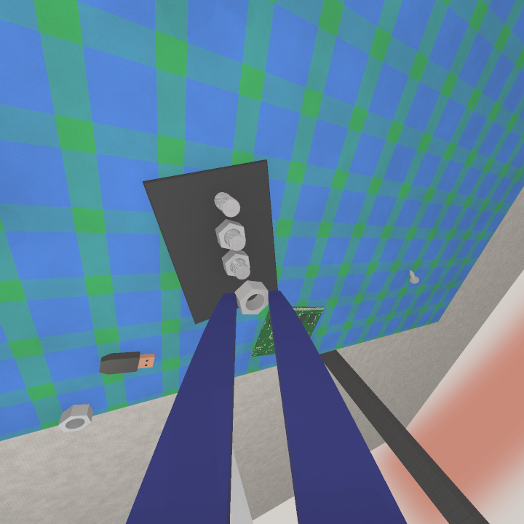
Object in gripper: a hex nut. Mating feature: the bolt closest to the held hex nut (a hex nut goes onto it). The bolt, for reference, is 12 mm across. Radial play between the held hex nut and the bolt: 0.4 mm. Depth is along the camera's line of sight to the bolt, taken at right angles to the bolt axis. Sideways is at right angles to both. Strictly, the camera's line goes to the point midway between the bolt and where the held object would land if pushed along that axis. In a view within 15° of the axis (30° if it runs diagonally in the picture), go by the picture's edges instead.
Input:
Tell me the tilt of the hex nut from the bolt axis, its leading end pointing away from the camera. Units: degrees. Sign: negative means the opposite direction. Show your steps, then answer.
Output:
Leading end at x=249, y=293
10 mm back along its center line: x=255, y=302
If it were straight, that would be at x=255, y=301
The difference has a component of 0.2 px away from the camera
At about 1.14 px/mm, that's 0.2 / 1.14 = 0.2 mm
Its tail end leans asin(0.2 / 10) = 1° that way, so its leading end points towards the camera
Answer: -1
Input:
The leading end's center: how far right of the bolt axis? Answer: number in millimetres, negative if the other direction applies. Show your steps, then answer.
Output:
Leading end at x=249, y=293, bolt at x=243, y=273
Gap along the axis ≈ 22.1 mm
Pushed straight on, it lands at x=238, y=276
Its miss has a component of 5.8 px left
Scale that way ≈ 1.34 px/mm
Offset = 5.8 / 1.34 = 4.3 mm
Answer: -4.3
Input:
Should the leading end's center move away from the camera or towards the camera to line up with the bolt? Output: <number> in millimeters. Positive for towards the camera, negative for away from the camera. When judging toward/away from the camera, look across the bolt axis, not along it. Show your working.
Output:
Leading end at x=249, y=293, bolt at x=243, y=273
Gap along the axis ≈ 22.1 mm
Pushed straight on, it lands at x=238, y=276
Its miss has a component of 0.3 px away from the camera
Scale that way ≈ 1.07 px/mm
Offset = 0.3 / 1.07 = 0.3 mm
Answer: 0.3
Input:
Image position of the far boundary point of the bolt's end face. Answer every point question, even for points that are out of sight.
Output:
x=246, y=278
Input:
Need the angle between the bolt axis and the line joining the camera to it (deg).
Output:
36°
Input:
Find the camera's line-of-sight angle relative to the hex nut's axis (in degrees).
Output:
42°
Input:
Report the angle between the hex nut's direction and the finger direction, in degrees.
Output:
20°
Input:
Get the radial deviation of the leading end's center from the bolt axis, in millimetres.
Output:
4.3 mm
